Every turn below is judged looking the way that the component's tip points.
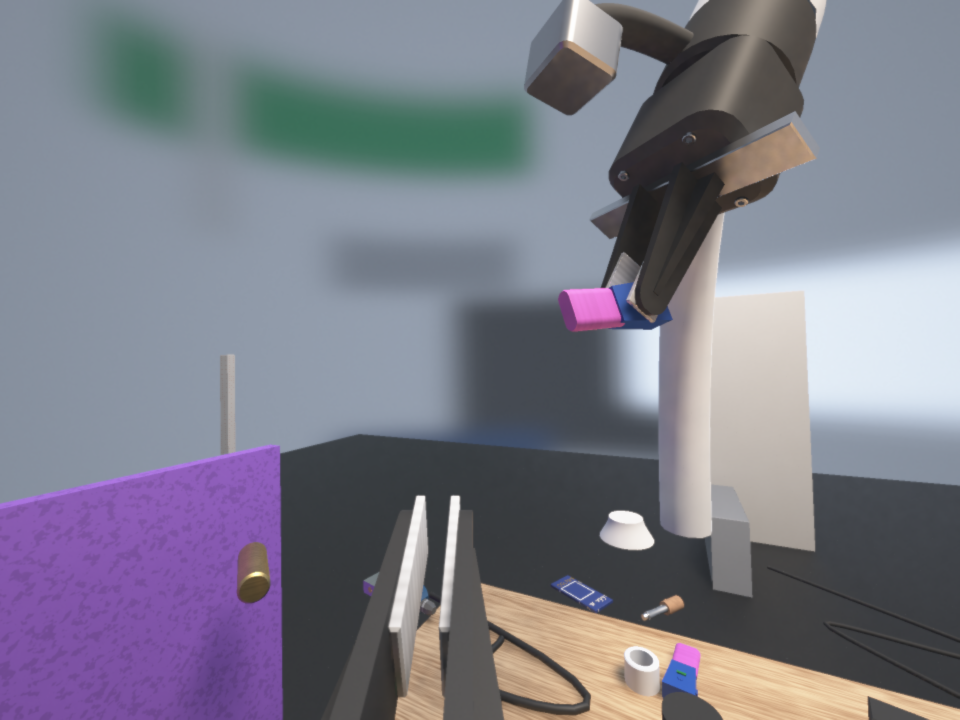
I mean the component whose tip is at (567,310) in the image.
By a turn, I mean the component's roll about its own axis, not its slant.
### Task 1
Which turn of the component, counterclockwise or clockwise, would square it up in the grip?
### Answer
counterclockwise
